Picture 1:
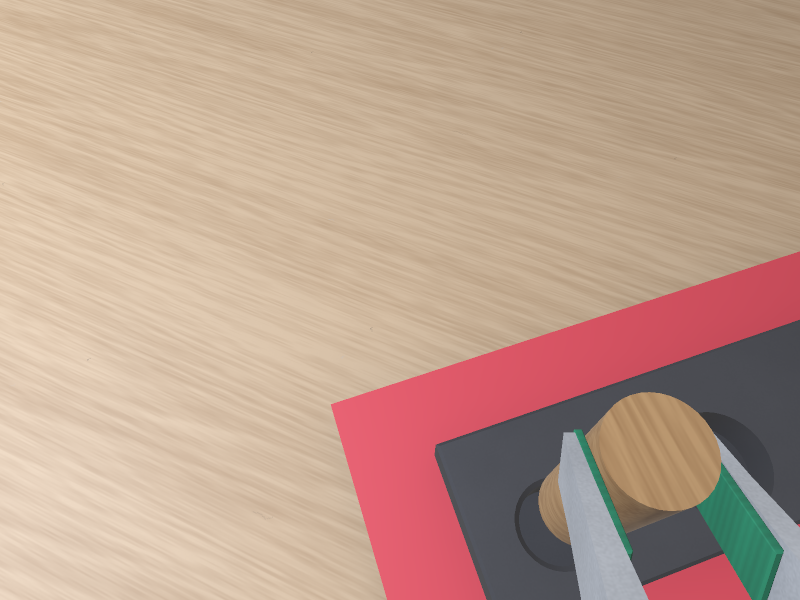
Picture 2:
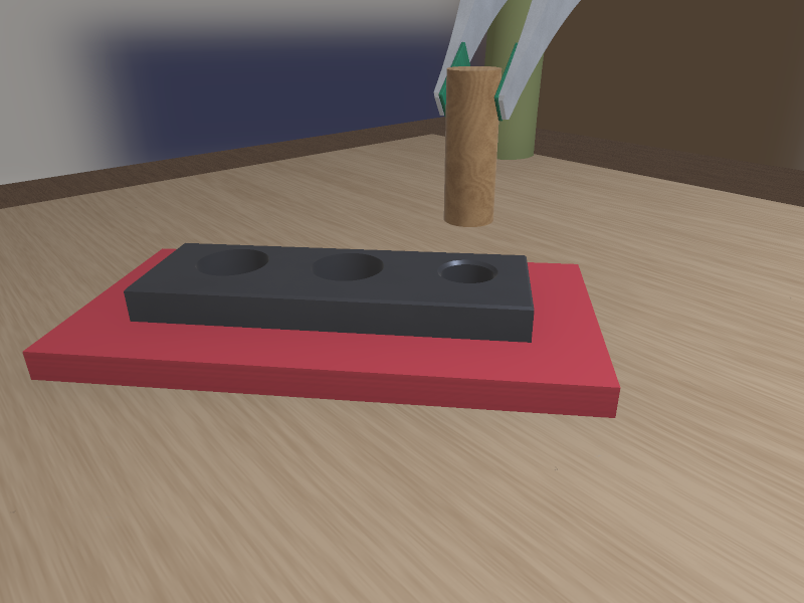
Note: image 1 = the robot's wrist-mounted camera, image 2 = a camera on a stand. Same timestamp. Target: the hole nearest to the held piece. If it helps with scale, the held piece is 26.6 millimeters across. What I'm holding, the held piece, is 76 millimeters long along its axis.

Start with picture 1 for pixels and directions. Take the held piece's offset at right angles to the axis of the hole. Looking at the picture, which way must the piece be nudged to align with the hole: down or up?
Down
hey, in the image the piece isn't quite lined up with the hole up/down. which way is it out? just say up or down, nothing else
up
